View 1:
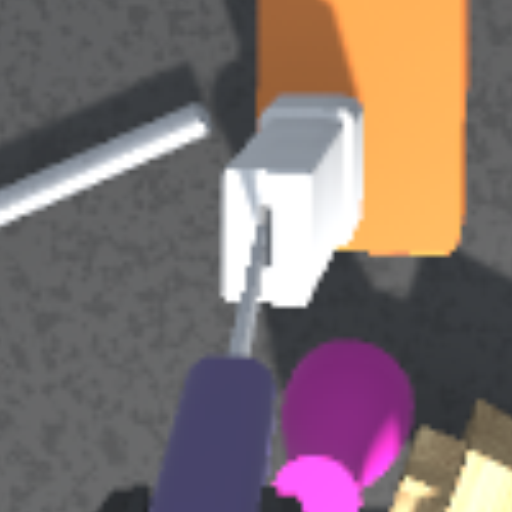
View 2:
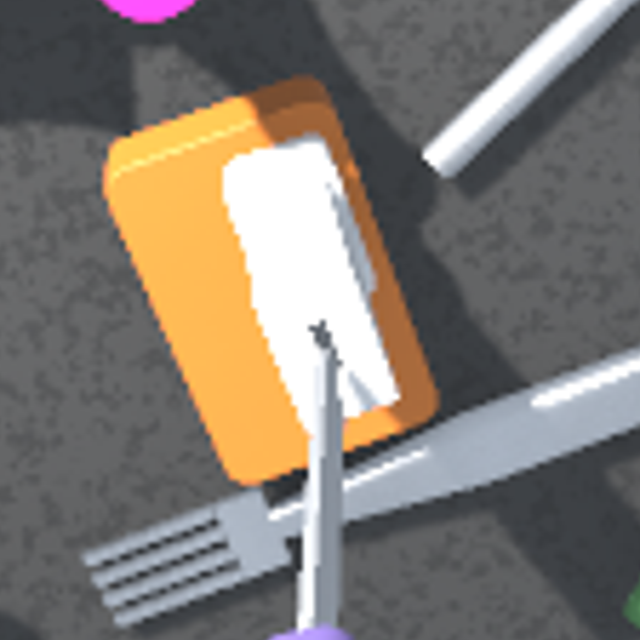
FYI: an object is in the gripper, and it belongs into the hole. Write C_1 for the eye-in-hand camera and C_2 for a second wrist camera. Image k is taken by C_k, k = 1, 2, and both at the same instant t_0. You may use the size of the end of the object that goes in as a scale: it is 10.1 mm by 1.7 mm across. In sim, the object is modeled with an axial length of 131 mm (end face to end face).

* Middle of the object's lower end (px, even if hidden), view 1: (261, 241)
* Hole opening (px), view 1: (265, 237)
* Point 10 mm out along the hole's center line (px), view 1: (253, 255)
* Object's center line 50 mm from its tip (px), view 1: (240, 351)
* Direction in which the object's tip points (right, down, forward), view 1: [0.03, -0.11, 0.99]
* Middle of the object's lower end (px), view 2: (331, 362)
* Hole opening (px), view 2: (328, 353)
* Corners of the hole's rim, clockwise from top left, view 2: (308, 325), (325, 319), (349, 381), (332, 387)
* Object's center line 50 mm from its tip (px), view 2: (321, 571)
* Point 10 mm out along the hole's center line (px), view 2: (336, 385)
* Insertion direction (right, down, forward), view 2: [-0.16, -0.39, 0.91]
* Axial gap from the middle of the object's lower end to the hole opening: 2.8 mm
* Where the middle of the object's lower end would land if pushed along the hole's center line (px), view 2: (329, 354)
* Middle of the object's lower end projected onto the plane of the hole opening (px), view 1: (265, 236)

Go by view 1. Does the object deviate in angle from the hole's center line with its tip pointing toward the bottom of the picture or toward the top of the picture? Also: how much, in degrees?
0°

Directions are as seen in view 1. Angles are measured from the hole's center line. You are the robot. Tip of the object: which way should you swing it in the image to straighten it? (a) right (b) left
a

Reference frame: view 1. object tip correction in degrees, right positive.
8

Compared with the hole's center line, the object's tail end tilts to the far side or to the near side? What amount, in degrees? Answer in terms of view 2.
Far side, 1°

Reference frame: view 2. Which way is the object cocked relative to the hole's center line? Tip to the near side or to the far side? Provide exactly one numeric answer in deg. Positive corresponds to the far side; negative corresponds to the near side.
-1

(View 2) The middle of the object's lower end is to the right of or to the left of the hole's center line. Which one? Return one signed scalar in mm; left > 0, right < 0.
0.0
